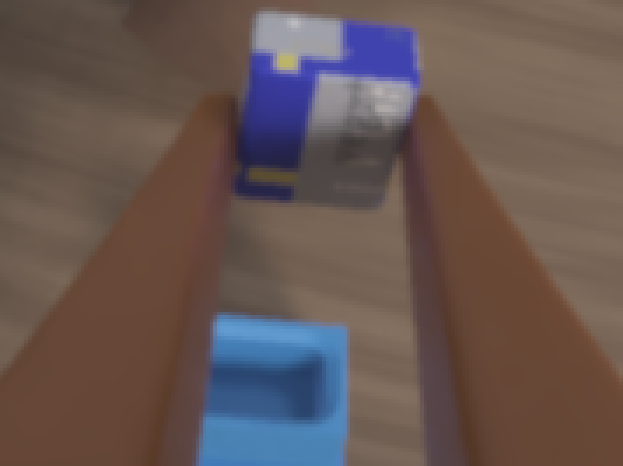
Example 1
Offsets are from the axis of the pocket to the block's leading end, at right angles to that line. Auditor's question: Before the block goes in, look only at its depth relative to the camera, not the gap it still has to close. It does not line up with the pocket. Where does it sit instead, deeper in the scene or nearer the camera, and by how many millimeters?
Deeper in the scene, 1.5 mm
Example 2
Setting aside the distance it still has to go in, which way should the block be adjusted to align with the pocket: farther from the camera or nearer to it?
Nearer
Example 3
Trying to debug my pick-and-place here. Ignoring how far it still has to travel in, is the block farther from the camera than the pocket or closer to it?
Farther
